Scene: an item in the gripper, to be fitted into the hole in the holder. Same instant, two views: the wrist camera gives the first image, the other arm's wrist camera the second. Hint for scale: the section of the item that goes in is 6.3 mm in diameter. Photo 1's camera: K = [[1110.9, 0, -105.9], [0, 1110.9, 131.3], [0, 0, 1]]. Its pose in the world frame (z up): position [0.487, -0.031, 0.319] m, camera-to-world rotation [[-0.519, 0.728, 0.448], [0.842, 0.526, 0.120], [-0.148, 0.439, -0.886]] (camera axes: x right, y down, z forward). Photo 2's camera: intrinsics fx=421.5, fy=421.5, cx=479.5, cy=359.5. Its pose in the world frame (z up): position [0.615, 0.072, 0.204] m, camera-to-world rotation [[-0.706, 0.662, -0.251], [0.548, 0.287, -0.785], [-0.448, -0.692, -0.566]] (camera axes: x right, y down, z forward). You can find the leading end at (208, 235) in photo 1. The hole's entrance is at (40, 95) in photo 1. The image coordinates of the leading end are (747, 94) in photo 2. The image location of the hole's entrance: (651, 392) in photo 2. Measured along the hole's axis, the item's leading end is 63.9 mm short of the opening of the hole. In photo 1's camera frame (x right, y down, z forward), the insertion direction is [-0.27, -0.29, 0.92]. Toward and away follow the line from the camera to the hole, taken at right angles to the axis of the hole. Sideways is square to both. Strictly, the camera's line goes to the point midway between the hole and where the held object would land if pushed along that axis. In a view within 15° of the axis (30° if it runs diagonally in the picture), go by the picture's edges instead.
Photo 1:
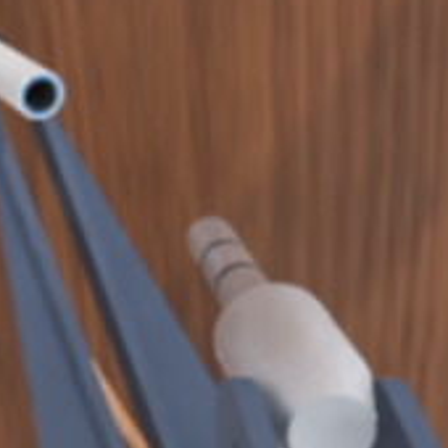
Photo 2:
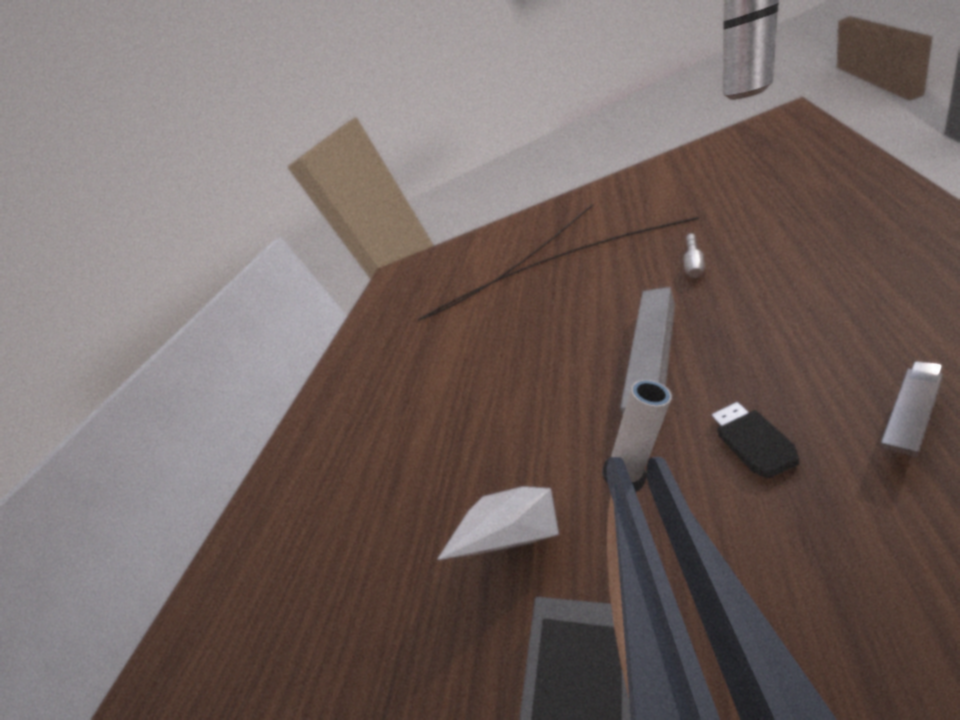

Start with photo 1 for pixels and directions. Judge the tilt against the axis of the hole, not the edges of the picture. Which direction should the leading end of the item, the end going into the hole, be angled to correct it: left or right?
left
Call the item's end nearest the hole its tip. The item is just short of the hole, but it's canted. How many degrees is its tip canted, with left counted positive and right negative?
-17.1°
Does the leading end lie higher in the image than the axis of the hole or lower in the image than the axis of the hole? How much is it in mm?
3.6 mm lower
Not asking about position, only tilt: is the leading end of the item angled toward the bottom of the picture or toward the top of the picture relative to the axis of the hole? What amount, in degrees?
0.3° up
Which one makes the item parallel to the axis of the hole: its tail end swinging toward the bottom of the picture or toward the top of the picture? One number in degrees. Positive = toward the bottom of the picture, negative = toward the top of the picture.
-0.3
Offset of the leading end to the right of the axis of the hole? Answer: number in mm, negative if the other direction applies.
-1.0
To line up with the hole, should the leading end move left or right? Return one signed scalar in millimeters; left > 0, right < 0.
-1.0
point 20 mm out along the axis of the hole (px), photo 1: (84, 124)
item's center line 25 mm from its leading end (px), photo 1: (258, 315)
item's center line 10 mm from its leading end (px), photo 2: (750, 11)
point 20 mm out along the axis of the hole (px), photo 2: (673, 326)
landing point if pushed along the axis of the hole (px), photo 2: (645, 401)
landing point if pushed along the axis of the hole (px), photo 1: (35, 113)
